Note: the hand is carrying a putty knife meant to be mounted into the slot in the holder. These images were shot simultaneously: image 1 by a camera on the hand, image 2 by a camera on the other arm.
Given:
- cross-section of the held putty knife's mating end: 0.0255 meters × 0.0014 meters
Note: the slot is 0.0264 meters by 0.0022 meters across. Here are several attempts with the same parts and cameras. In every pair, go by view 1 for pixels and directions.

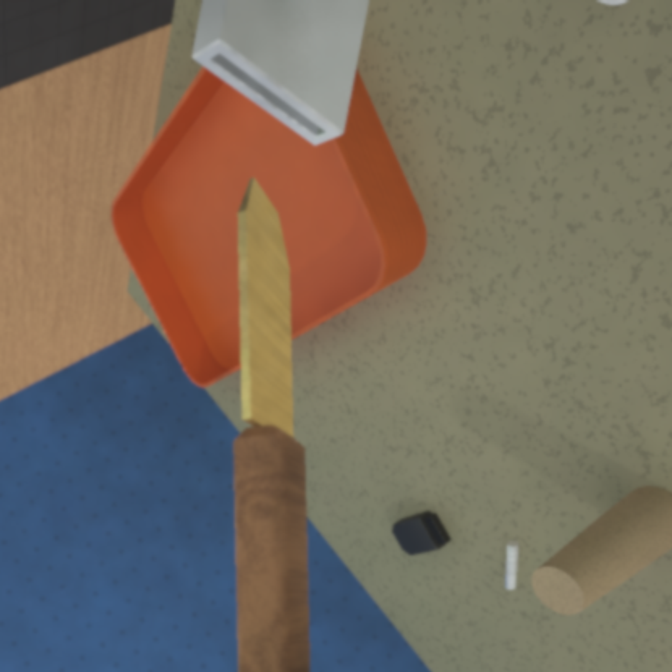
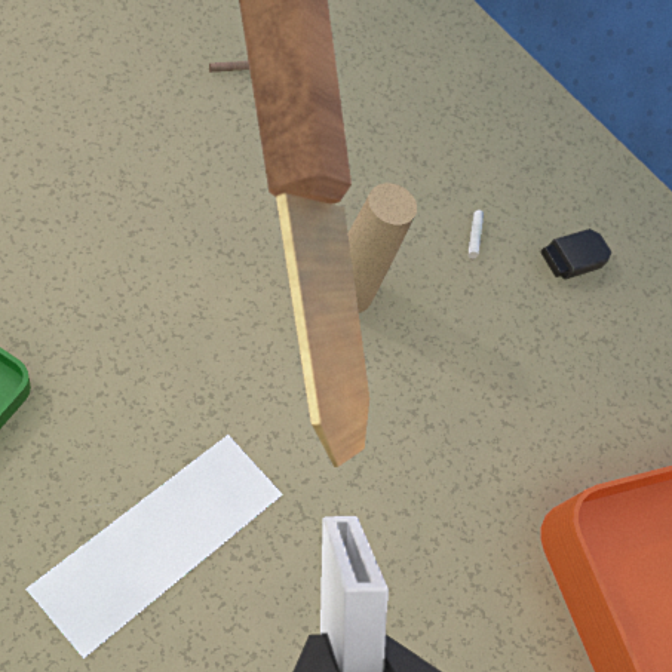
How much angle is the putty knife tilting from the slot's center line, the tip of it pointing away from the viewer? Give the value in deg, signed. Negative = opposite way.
1
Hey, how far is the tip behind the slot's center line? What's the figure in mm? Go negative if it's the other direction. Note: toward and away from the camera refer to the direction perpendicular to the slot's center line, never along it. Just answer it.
1
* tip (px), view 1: (264, 196)

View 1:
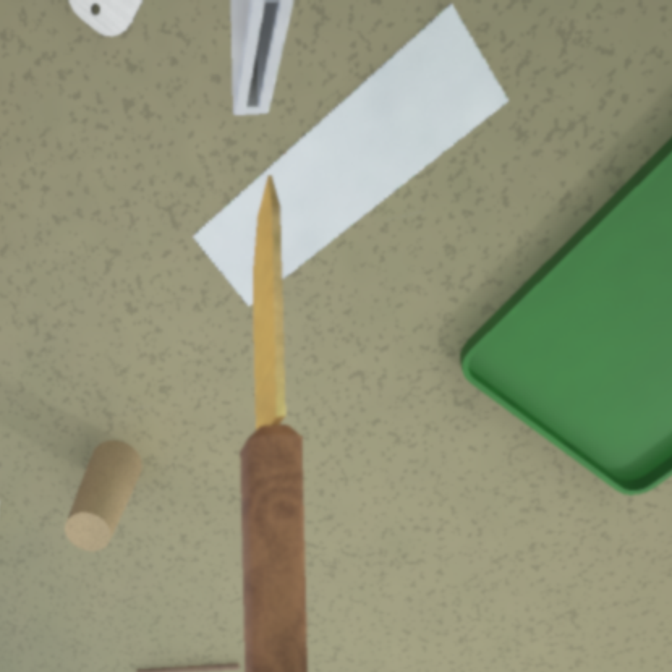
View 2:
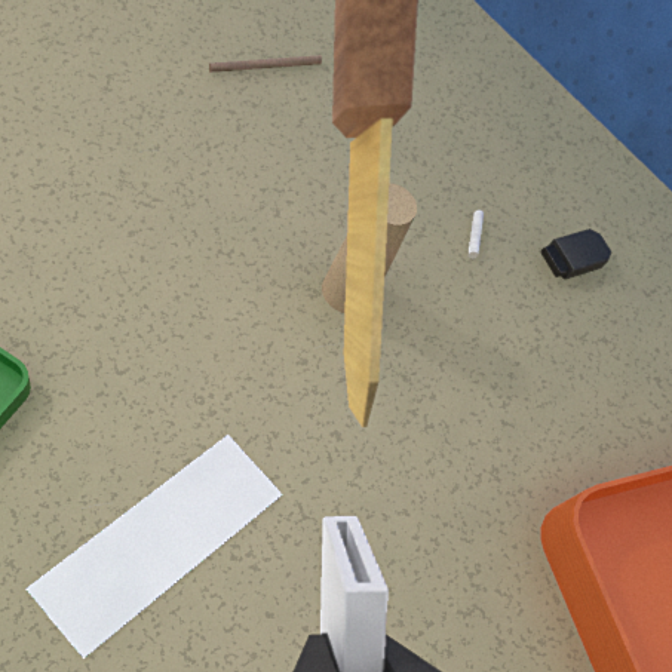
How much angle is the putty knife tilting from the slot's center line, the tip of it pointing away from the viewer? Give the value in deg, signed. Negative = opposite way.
0
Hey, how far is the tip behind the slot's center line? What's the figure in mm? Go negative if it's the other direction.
0
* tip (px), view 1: (264, 196)

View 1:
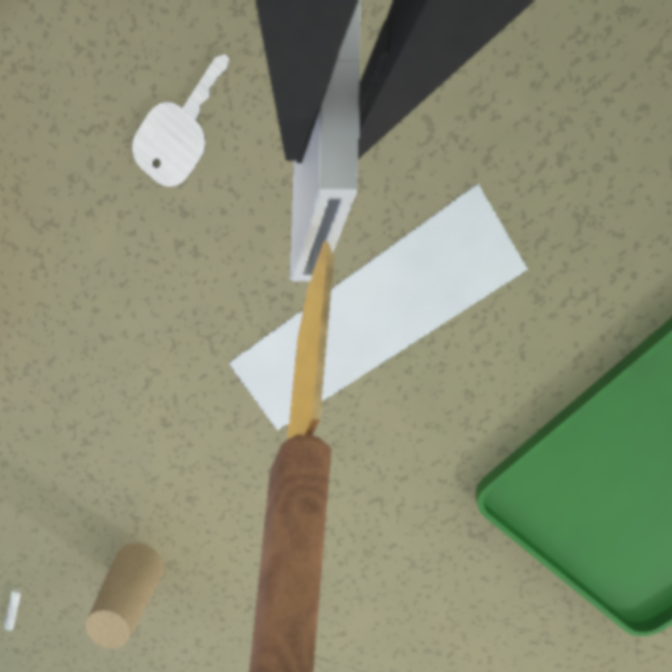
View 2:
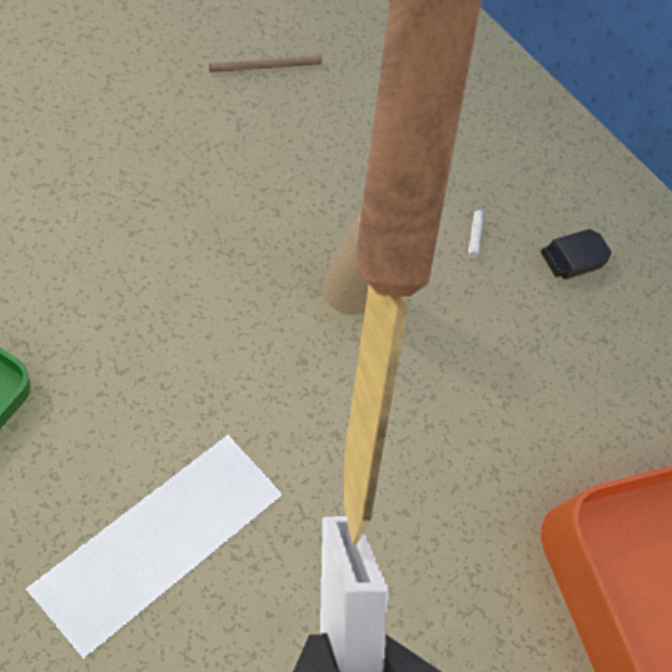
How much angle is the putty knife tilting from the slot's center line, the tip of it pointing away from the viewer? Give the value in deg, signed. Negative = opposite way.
9
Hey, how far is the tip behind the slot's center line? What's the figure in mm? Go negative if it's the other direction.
3
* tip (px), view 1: (317, 265)

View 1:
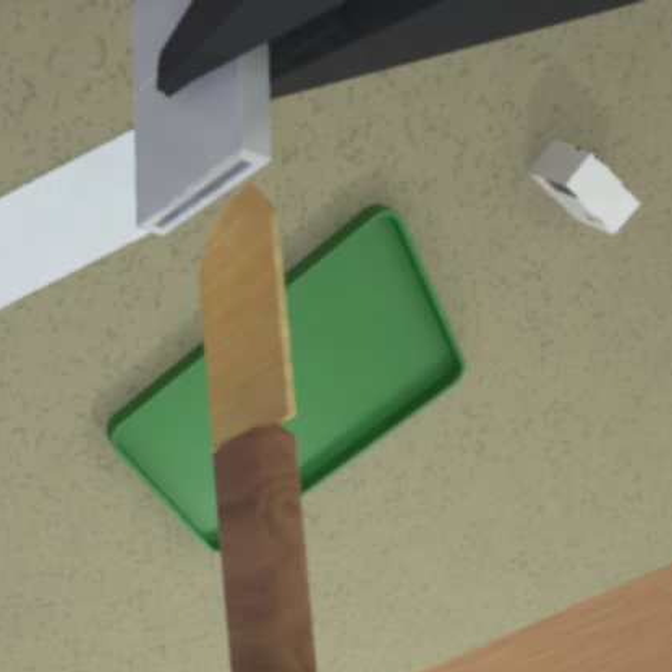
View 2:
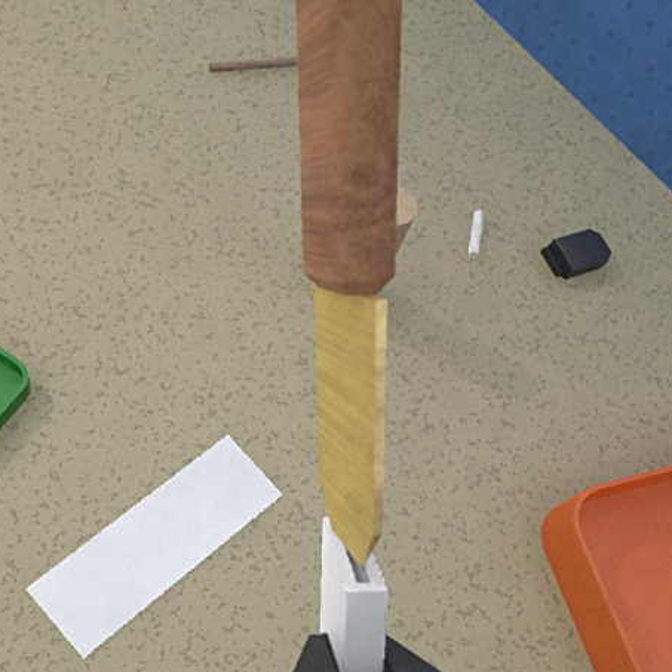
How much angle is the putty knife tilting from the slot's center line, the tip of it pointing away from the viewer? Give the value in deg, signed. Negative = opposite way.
1
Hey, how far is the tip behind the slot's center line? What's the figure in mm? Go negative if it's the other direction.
-4
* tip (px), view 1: (230, 202)
